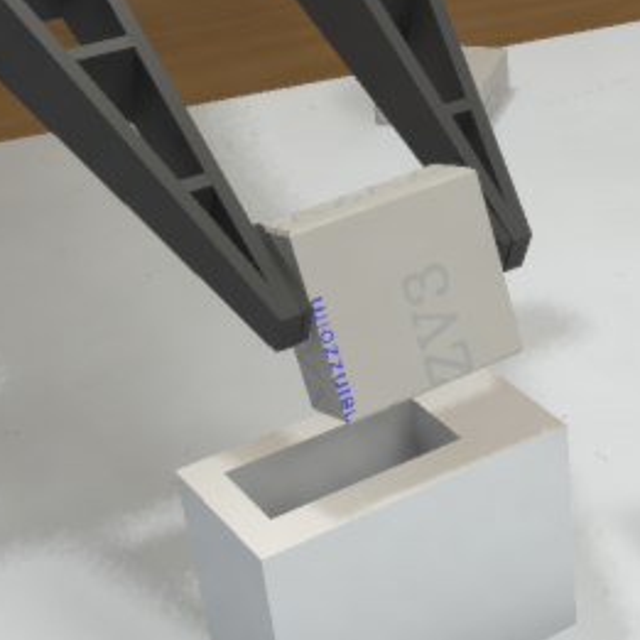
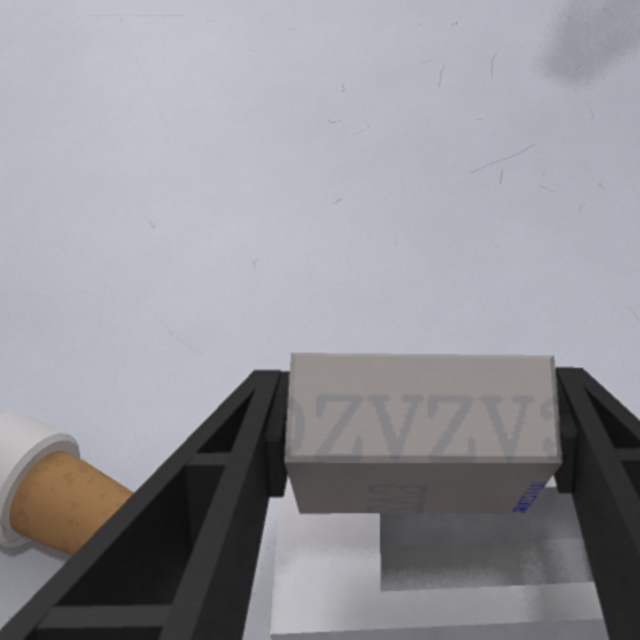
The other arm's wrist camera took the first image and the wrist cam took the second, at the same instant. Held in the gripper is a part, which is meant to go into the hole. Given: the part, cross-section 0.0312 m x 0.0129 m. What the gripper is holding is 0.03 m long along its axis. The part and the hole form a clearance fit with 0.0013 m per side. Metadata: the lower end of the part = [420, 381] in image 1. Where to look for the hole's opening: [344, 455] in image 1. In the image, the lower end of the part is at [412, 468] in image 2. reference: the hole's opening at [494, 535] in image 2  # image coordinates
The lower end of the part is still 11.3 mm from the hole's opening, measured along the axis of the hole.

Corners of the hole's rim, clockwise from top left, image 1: [223, 472], [410, 397], [461, 438], [270, 520]
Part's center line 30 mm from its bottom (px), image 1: [365, 197]
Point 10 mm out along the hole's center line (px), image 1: [337, 402]
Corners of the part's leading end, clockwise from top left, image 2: [308, 427], [514, 428], [518, 509], [304, 509]
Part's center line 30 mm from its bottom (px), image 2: [424, 405]
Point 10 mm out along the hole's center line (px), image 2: [499, 501]
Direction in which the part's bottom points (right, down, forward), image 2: [-0.07, 0.46, 0.89]
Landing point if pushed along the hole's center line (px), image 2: [411, 508]
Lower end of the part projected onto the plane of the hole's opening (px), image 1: [426, 441]
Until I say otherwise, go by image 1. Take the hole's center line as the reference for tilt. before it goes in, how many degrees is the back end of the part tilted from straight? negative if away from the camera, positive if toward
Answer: -15°
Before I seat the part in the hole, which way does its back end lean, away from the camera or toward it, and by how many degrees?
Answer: Away from the camera, by 15 degrees.
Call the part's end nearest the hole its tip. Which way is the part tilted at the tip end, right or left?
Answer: Right
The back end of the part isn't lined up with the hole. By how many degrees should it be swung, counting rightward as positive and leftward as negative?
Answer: +9°
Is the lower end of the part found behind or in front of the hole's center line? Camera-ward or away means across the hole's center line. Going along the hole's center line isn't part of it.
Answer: Behind
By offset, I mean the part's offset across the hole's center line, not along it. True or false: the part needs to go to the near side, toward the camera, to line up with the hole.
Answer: True
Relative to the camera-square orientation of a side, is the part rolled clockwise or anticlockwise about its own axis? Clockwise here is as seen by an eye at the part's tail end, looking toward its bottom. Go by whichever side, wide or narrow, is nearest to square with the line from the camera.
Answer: Anticlockwise
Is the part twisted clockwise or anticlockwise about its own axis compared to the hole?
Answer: Clockwise
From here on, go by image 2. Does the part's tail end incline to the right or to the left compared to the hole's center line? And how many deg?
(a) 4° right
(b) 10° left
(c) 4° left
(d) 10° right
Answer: a
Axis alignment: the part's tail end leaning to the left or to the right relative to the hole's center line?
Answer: Right
